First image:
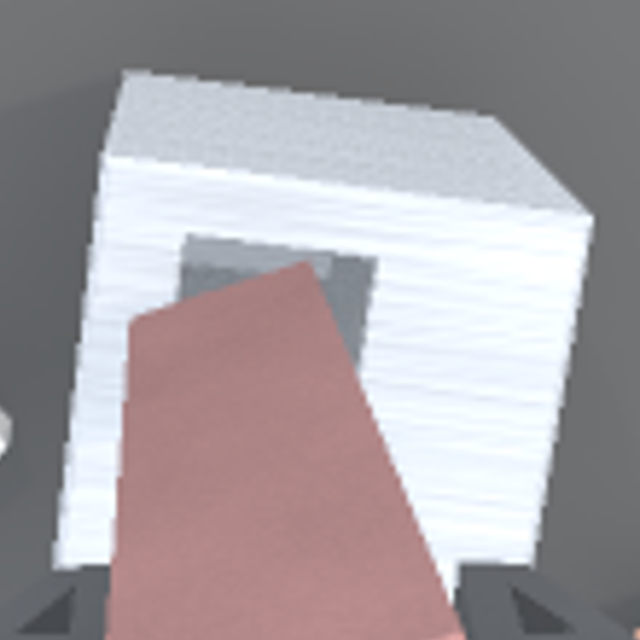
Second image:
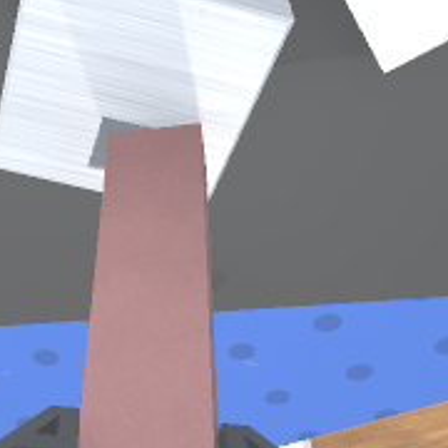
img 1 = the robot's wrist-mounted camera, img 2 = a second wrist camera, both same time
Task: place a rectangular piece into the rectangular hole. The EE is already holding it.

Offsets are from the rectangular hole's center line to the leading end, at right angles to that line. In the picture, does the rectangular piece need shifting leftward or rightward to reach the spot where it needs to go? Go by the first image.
It needs shifting rightward.
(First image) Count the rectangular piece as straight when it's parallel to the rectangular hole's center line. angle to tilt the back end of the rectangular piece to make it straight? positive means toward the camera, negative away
-2°
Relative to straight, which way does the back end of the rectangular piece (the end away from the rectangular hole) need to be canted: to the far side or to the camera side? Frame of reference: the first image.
Far side
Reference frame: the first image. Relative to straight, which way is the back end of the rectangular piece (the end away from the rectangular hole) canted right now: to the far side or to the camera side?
Camera side
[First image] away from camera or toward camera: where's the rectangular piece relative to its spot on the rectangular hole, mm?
away from camera, 3 mm
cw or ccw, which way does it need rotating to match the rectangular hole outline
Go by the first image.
cw
